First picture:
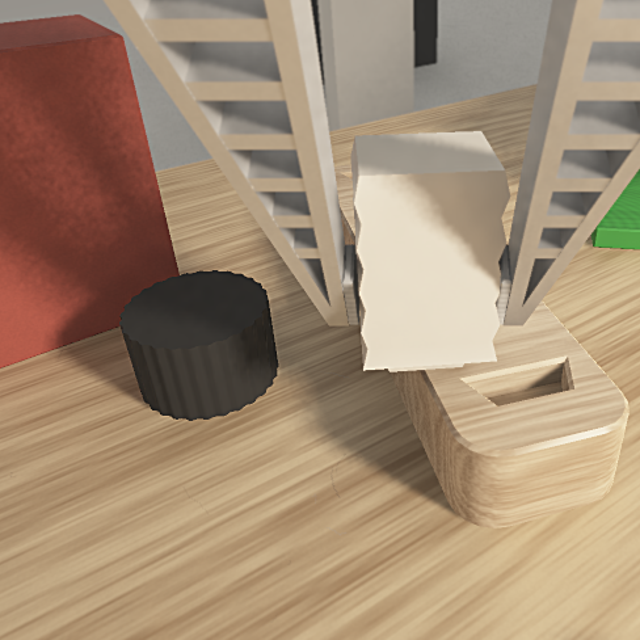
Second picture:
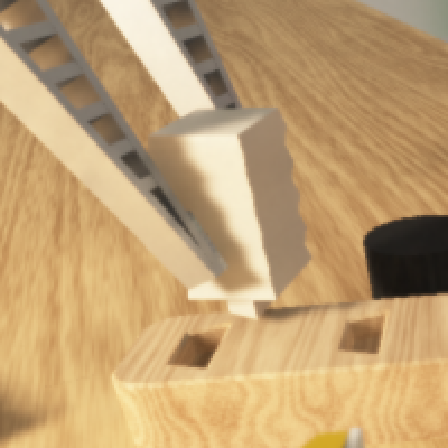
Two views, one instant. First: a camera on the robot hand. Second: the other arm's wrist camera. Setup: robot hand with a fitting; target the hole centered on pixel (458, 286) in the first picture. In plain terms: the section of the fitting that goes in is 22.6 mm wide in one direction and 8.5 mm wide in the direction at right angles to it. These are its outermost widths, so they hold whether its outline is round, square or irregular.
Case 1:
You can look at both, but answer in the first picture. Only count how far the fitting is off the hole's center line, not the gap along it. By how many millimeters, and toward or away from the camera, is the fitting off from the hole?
33.3 mm toward the camera.
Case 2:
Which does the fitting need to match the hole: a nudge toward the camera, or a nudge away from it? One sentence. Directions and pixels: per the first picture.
It needs a nudge away from the camera.
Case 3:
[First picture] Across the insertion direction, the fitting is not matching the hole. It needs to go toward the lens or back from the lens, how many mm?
Back from the lens, 33.3 mm.
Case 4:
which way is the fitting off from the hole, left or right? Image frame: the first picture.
left
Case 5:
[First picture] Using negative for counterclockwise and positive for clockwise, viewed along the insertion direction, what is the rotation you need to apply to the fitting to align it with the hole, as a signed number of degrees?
-11°
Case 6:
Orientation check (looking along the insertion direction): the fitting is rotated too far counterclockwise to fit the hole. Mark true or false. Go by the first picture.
False
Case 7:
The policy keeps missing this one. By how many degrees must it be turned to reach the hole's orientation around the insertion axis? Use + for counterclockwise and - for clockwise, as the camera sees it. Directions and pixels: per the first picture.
11°
